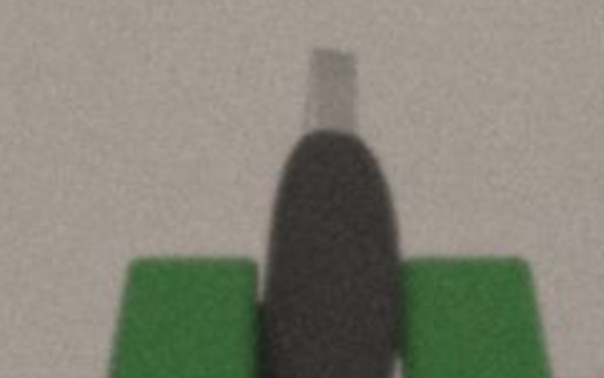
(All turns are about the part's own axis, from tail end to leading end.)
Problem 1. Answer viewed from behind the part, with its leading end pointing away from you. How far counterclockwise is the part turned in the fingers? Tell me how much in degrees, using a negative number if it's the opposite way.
-6

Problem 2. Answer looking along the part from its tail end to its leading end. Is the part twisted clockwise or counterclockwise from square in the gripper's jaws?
clockwise
